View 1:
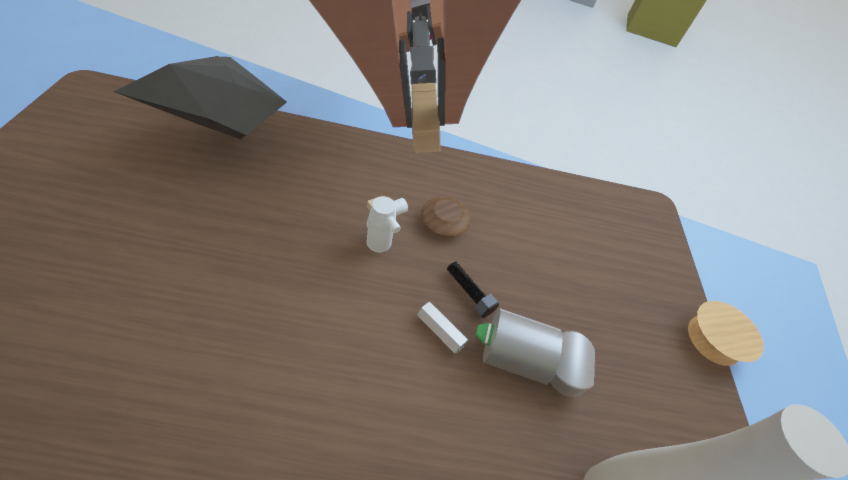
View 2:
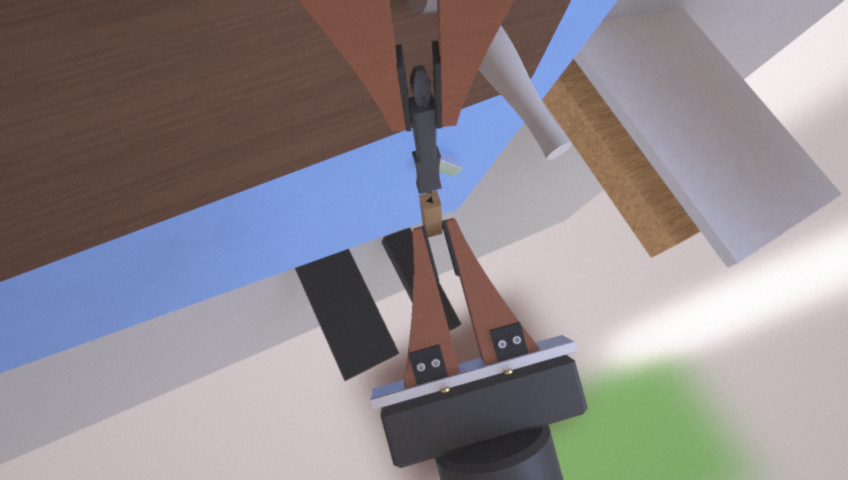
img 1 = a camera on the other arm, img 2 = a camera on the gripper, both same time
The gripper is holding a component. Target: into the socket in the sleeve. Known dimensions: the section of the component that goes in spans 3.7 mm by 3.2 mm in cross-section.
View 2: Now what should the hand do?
It's lined up and straight, so push it straight in.
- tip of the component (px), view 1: (423, 83)
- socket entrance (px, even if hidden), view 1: (424, 94)
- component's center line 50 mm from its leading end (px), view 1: (421, 38)
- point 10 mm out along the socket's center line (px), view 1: (423, 82)
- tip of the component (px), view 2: (429, 191)
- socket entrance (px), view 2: (430, 200)
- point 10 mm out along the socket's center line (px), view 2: (429, 190)
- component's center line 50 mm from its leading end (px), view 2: (423, 125)
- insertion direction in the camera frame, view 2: [0.05, 0.38, 0.92]
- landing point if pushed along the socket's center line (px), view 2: (430, 200)
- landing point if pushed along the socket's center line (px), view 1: (424, 93)

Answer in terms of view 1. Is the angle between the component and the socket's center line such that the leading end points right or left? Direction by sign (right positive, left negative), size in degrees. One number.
0

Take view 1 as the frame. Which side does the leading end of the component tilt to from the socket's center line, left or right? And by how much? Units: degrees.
0°
